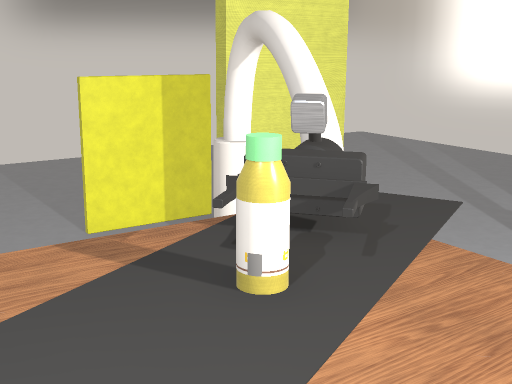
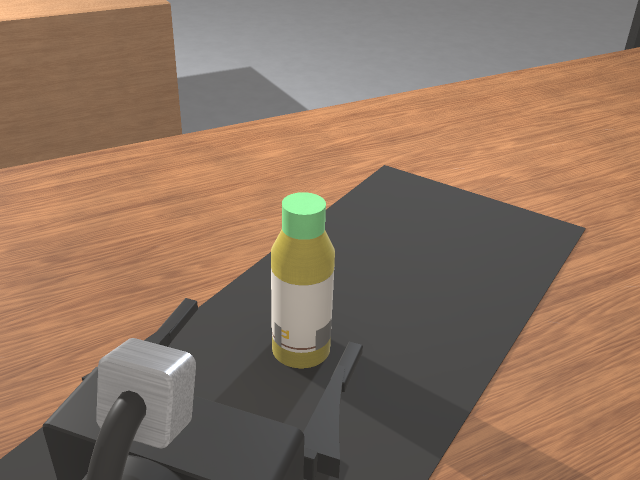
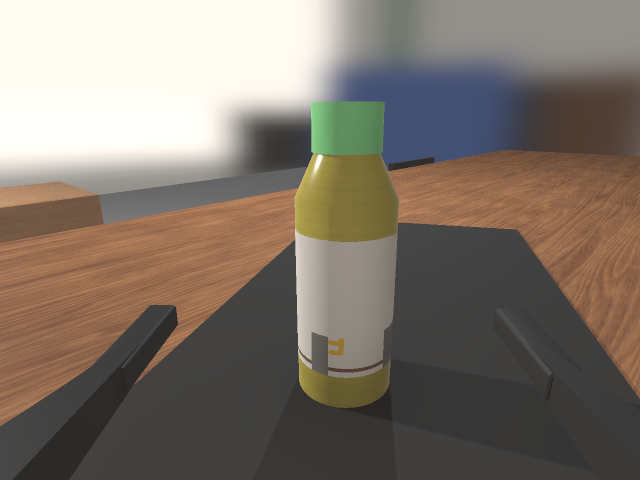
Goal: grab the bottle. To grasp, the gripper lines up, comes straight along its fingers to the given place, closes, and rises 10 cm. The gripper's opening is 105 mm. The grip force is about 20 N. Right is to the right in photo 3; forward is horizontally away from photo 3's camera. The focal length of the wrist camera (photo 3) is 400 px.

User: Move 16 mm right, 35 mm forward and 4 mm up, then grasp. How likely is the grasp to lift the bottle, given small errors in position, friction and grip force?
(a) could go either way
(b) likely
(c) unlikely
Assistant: a

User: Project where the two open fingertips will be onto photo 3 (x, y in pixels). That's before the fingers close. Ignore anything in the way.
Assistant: (243, 265) and (497, 267)

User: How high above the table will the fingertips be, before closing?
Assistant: 58 mm
